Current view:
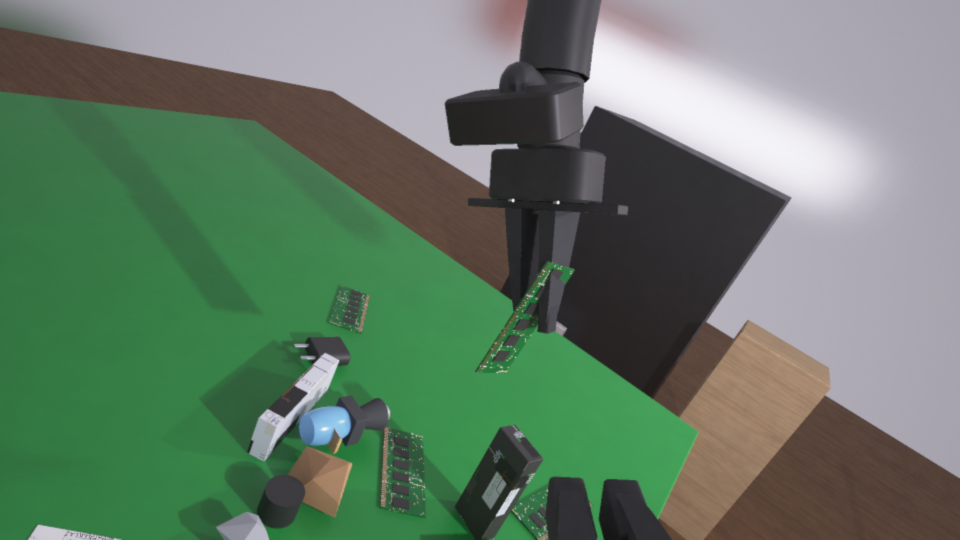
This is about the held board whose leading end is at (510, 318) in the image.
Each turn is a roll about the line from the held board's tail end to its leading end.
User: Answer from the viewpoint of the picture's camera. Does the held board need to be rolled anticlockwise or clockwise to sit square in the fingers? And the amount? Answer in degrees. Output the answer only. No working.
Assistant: anticlockwise, 28 degrees
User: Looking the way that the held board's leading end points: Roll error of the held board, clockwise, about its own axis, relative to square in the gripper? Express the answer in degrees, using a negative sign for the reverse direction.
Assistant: -28
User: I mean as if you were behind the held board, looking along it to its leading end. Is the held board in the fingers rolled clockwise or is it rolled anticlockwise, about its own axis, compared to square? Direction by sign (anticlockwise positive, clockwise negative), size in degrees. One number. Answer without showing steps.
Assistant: +28
